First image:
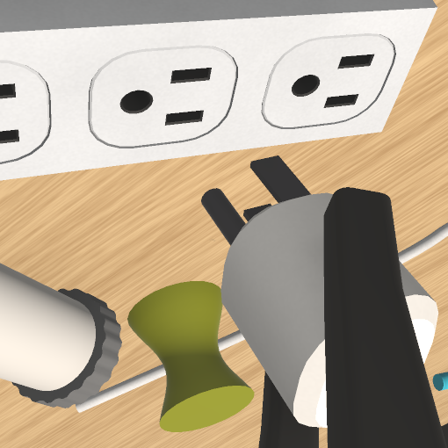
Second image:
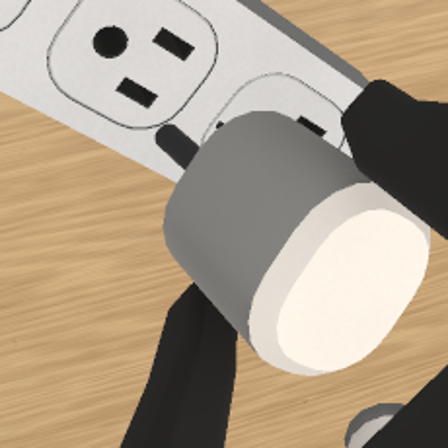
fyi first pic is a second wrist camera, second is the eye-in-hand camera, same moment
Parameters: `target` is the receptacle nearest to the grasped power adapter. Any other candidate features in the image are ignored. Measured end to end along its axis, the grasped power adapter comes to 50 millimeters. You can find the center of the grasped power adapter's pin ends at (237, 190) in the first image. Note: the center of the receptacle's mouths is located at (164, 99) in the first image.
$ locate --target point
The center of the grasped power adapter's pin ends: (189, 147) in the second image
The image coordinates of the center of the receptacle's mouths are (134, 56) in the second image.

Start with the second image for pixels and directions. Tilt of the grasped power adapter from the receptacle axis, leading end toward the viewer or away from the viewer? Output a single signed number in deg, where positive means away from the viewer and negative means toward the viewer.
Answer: 1
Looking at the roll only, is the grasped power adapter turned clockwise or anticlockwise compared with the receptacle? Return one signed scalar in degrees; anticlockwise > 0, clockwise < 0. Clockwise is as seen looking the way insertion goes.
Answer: -1
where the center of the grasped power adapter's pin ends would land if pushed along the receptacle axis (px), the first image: (203, 103)
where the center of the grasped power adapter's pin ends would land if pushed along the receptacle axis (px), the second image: (162, 87)
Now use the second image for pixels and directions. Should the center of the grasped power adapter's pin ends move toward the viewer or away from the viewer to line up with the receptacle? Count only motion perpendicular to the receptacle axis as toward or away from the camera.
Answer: toward
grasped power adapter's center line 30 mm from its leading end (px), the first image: (312, 290)
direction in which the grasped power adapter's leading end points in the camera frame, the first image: [-0.50, -0.61, 0.61]
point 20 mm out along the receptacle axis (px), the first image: (190, 171)
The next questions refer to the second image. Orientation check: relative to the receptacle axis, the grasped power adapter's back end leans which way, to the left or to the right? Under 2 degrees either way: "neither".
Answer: right
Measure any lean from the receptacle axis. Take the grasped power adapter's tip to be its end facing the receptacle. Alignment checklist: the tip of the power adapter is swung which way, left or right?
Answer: left
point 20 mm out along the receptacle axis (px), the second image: (154, 103)
